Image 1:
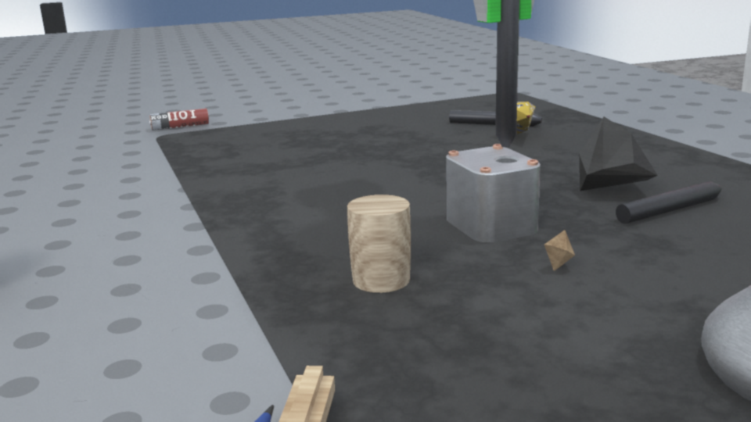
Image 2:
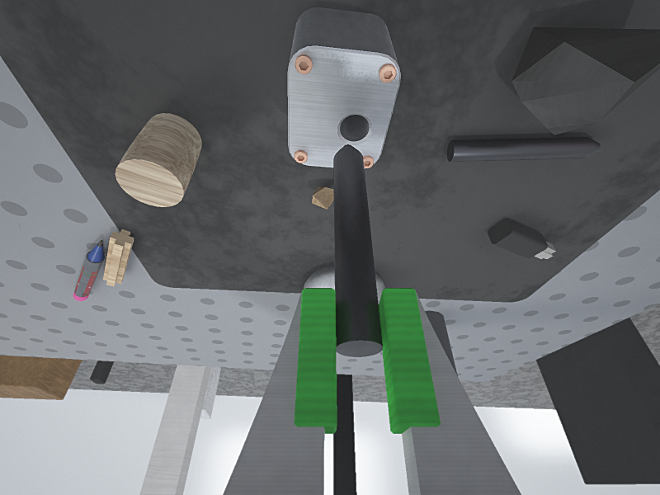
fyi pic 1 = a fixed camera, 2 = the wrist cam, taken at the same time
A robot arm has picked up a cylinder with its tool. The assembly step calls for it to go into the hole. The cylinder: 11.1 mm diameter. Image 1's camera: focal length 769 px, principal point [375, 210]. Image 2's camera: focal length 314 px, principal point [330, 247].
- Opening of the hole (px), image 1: [506, 159]
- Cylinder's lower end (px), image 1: [505, 146]
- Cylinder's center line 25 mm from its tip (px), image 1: [506, 100]
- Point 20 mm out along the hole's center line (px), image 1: [507, 123]
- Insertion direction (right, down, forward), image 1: [0.04, 0.94, 0.34]
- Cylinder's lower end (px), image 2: [347, 149]
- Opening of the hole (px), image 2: [354, 130]
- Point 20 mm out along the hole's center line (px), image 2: [357, 162]
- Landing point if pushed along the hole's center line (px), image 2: [347, 136]
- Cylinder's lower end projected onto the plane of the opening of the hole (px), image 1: [505, 161]
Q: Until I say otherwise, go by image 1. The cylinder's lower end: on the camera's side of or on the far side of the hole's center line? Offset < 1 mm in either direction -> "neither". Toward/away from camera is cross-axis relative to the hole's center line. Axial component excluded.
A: Camera's side
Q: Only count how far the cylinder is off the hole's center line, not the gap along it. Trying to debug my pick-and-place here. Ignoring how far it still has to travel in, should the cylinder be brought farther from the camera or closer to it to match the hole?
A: Farther
